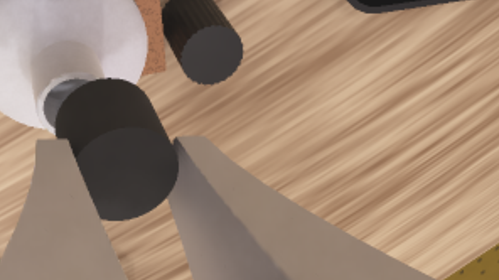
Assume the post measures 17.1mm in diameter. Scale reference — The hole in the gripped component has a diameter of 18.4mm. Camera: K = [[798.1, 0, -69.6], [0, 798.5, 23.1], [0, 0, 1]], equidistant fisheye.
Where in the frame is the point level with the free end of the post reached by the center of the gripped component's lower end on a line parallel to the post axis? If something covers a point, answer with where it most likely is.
(95, 94)
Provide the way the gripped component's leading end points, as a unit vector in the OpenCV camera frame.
[0.00, -0.39, 0.92]
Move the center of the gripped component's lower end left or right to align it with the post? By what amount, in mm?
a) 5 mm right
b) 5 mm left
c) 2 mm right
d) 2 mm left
b
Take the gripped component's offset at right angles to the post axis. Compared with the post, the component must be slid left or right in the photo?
Left
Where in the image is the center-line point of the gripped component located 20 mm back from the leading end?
(124, 175)
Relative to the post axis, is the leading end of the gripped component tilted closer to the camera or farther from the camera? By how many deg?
Farther, 2°
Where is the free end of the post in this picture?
(74, 106)
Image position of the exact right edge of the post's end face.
(111, 95)
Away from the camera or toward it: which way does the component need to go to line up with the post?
away
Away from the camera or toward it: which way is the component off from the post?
toward
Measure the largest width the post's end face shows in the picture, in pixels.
77 px
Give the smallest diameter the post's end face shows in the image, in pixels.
65 px
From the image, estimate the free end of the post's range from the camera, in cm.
17.7 cm
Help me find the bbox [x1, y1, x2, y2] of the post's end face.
[36, 72, 112, 138]
